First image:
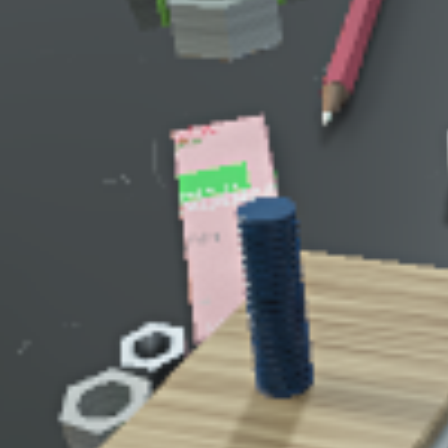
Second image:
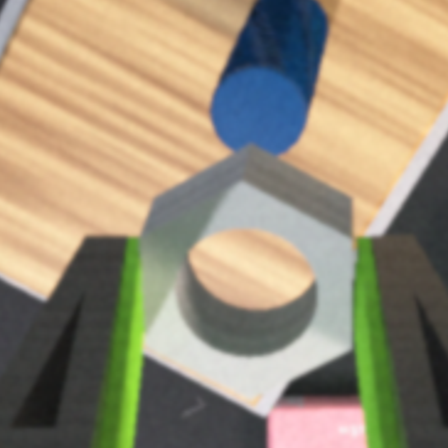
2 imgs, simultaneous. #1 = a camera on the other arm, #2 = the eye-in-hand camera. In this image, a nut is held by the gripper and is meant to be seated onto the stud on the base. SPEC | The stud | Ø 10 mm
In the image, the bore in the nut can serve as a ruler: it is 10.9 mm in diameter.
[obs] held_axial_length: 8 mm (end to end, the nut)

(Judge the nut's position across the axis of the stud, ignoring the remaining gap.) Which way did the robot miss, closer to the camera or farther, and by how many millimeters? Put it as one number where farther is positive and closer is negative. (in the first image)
+2.5 mm
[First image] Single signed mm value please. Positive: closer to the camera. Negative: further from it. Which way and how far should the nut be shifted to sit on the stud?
2.5
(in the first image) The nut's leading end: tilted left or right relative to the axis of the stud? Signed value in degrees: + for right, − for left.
2
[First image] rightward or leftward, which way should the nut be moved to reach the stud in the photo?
rightward
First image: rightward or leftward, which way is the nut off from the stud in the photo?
leftward
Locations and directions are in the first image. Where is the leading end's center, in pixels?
(228, 41)
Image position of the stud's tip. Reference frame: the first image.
(265, 208)
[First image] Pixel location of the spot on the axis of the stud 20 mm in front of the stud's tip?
(252, 92)
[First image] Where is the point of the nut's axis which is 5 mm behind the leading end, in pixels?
(223, 10)
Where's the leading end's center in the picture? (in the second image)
(255, 248)
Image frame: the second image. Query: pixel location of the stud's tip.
(257, 113)
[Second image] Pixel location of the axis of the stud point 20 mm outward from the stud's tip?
(233, 185)
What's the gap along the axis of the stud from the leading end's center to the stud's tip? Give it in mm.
27.8 mm
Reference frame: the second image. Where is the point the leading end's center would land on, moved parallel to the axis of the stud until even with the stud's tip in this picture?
(285, 138)
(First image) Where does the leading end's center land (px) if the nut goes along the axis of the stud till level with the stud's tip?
(247, 203)
